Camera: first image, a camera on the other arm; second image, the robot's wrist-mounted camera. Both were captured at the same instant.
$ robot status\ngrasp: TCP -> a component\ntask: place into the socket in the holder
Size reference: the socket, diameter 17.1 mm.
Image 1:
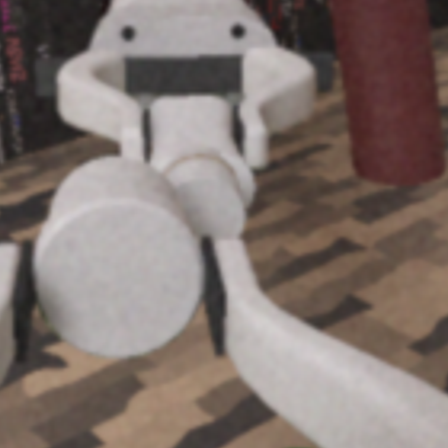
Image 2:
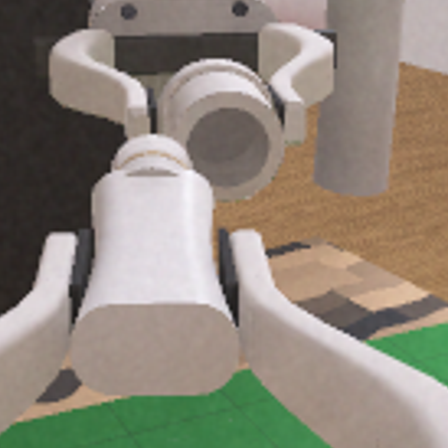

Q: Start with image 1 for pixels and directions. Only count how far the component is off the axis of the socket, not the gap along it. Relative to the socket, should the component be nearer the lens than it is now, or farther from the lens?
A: Nearer
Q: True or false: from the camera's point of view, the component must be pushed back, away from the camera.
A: False
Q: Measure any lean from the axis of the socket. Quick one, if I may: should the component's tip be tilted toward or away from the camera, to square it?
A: Away
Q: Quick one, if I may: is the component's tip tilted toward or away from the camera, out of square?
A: Toward
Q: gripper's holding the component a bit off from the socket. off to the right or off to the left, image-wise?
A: to the right
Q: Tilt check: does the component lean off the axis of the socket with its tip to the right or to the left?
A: left
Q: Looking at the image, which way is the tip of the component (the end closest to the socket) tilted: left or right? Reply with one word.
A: left
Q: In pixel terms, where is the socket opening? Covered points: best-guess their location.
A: (117, 219)
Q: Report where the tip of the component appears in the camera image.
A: (202, 217)
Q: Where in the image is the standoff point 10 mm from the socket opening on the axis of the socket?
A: (116, 198)
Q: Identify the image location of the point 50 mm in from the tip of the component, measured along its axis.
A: (192, 138)
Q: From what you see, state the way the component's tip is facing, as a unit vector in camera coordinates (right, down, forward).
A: [-0.04, 0.18, -0.98]
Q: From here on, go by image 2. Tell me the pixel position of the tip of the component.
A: (152, 172)
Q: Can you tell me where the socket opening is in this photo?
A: (228, 147)
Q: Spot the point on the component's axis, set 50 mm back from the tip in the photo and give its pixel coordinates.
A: (153, 297)
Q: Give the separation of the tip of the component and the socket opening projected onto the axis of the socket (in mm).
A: 5.9 mm
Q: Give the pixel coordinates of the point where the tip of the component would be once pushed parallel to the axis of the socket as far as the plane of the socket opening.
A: (150, 162)
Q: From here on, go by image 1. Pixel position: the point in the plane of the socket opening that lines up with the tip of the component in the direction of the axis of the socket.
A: (206, 230)
